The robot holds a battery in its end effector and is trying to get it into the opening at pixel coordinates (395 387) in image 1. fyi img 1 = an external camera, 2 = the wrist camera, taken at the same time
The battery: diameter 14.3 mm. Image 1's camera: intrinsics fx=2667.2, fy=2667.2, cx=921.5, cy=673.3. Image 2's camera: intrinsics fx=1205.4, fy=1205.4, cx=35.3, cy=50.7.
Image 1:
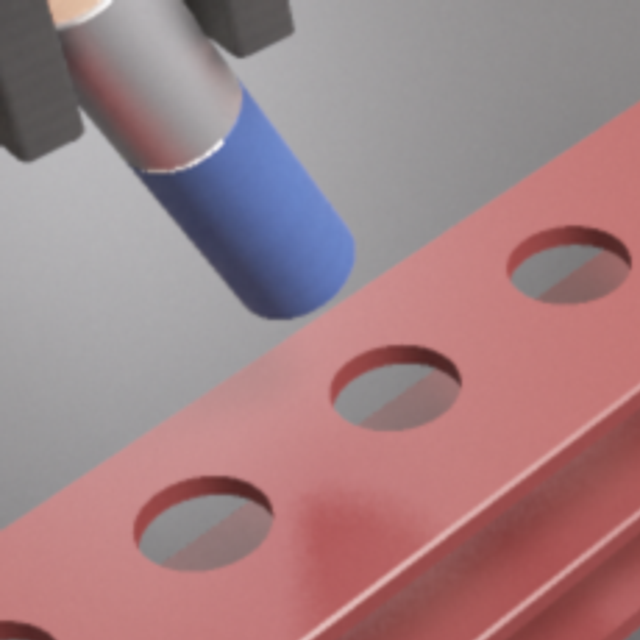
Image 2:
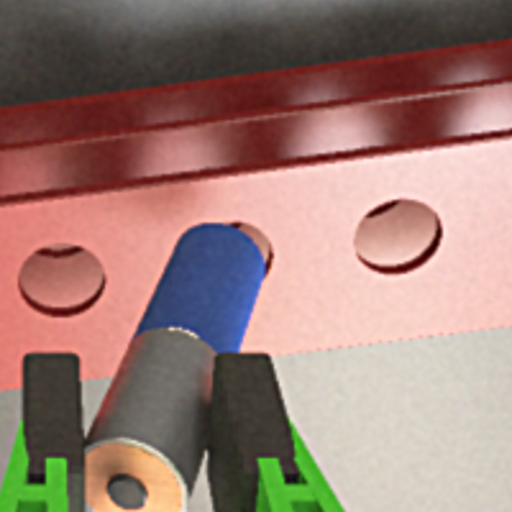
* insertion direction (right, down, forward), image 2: [-0.02, -0.39, 0.92]
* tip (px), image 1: (296, 267)
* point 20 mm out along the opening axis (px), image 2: (251, 331)
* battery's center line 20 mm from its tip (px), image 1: (212, 159)

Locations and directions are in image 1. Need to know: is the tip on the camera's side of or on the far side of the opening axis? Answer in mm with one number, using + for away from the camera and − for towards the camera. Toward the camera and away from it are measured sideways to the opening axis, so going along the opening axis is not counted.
+6

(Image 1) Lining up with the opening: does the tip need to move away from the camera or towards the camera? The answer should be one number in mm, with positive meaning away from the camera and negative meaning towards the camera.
-6

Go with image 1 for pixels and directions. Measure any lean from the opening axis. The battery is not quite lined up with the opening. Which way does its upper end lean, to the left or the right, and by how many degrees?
To the left, 18°

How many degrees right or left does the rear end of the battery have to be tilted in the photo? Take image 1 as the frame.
18° right.

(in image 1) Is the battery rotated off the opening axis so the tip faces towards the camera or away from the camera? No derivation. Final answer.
away

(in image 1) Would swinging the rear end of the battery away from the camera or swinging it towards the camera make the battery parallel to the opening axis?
away
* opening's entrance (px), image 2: (229, 259)
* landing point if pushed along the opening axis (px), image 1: (316, 366)
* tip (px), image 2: (219, 261)
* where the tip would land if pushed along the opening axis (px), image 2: (205, 213)
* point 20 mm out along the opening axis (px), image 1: (371, 247)
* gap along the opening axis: 14 mm
